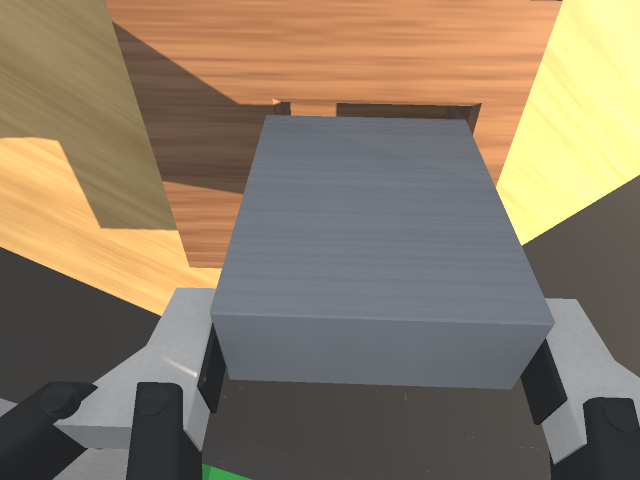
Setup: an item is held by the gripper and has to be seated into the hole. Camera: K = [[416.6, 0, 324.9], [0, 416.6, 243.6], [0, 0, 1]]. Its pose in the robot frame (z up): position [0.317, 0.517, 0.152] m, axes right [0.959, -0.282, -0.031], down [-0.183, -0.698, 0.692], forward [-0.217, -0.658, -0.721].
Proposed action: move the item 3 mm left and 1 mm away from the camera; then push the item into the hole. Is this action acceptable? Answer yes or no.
No. That move goes the wrong way. Move the item 3 mm right and 1 mm away from the camera. Then guide it straight in.
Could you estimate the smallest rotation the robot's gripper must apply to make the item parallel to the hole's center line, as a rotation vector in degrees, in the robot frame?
[0, 0, 0]
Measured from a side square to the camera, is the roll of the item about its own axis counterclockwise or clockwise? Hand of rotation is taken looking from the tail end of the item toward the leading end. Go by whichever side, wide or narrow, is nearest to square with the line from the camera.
Clockwise
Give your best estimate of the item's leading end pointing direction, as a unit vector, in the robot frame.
[0.00, 0.00, -1.00]
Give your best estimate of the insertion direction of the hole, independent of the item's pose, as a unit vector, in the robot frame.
[0.00, 0.00, -1.00]
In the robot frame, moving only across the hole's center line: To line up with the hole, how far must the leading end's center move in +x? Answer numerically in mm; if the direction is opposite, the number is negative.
3
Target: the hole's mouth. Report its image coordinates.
(372, 141)
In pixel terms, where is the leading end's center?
(362, 151)
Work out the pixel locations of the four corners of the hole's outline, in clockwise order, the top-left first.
(279, 104), (473, 109), (455, 174), (284, 170)
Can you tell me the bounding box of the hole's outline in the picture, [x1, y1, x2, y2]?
[279, 104, 473, 174]
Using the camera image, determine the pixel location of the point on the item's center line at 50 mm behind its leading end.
(369, 267)
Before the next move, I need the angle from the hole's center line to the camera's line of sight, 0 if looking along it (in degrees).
30°
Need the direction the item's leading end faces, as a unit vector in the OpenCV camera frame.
[0.03, -0.69, 0.72]
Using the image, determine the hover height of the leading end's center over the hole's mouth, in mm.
7 mm
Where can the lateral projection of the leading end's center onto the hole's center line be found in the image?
(373, 152)
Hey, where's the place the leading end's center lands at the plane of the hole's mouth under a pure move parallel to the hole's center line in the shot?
(362, 140)
